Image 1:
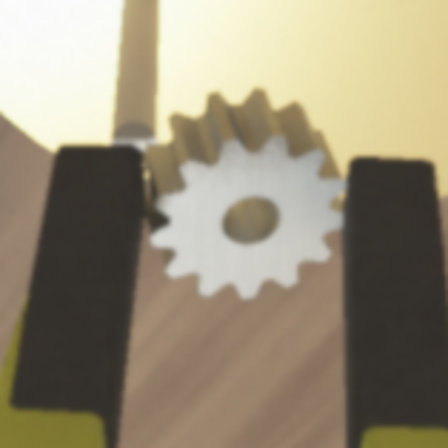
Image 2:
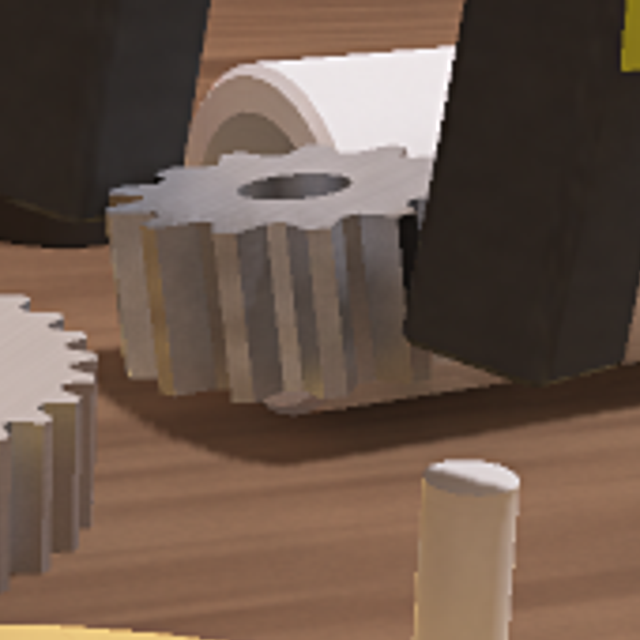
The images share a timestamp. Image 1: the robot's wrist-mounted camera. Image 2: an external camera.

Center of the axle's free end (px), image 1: (133, 141)
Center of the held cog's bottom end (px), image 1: (233, 168)
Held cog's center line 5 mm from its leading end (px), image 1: (242, 195)
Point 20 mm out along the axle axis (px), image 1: (128, 254)
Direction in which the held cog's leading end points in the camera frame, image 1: [-0.20, -0.67, 0.71]
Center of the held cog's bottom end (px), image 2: (311, 348)
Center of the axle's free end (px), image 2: (471, 478)
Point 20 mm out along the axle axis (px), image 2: (492, 143)
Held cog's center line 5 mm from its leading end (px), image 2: (303, 265)
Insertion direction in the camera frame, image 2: [-0.11, 0.91, 0.39]
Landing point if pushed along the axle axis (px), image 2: (308, 429)
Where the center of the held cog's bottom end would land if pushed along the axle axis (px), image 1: (232, 142)

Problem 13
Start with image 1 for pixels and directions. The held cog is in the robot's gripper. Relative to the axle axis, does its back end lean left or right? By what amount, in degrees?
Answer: Right, 9°

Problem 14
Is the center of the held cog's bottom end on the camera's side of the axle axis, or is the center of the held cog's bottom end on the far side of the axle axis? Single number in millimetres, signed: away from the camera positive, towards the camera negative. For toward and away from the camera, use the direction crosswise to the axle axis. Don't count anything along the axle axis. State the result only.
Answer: 0.2

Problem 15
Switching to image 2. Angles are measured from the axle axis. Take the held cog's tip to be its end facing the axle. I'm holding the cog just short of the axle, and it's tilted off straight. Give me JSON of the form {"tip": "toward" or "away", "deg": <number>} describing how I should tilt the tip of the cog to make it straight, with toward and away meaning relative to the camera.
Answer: {"tip": "away", "deg": 4}

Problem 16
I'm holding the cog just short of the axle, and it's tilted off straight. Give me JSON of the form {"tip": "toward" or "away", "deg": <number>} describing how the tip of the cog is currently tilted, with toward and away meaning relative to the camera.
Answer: {"tip": "toward", "deg": 4}
